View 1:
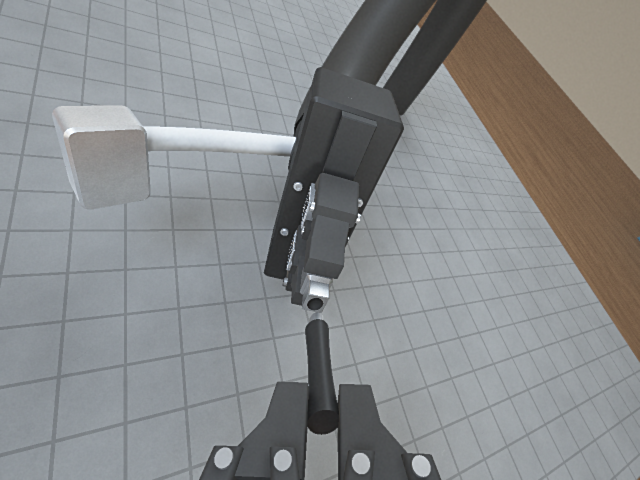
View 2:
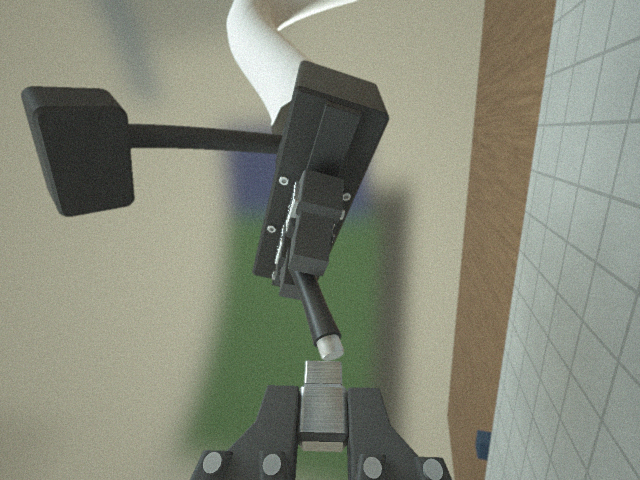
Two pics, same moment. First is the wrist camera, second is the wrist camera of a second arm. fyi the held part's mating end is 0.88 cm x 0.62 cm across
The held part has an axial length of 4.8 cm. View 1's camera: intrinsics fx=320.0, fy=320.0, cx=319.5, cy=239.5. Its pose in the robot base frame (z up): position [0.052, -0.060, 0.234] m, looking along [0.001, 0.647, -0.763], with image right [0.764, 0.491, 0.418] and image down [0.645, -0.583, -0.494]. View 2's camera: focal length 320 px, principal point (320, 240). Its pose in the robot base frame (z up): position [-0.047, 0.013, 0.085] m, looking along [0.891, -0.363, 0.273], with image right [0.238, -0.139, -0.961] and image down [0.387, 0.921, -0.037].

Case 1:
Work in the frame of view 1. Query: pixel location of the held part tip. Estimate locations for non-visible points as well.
(316, 319)
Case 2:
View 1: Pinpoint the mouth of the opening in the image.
(315, 304)
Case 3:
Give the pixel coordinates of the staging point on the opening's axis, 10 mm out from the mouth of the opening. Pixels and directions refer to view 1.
(314, 324)
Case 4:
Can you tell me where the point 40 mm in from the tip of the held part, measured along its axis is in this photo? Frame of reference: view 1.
(322, 400)
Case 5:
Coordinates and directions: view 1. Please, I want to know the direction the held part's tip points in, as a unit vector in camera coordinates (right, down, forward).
[-0.06, -0.42, 0.90]
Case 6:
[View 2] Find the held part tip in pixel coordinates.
(333, 355)
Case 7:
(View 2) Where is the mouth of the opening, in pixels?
(323, 367)
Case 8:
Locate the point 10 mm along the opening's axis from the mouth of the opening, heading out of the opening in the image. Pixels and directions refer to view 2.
(323, 341)
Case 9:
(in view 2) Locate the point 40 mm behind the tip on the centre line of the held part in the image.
(304, 276)
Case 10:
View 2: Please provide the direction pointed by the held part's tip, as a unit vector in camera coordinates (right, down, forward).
[0.30, 0.63, -0.71]
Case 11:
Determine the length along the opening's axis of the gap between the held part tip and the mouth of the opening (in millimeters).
5.2 mm
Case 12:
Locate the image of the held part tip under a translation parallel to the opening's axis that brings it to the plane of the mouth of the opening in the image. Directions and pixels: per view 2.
(333, 369)
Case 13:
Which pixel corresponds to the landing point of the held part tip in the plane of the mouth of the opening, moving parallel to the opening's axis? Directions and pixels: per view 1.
(316, 309)
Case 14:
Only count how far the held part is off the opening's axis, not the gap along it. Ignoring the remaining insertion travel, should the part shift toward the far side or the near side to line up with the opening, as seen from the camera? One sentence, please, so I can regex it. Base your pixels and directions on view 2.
It should shift toward the near side.
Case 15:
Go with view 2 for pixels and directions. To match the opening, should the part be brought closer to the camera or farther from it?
Closer
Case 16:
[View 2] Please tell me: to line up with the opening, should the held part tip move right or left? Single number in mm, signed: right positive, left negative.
-3.5
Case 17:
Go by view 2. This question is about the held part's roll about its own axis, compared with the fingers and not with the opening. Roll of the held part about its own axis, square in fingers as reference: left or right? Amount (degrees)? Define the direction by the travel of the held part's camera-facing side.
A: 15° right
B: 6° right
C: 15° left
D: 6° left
C
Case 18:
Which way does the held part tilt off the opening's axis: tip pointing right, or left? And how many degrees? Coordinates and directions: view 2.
Right, 19°
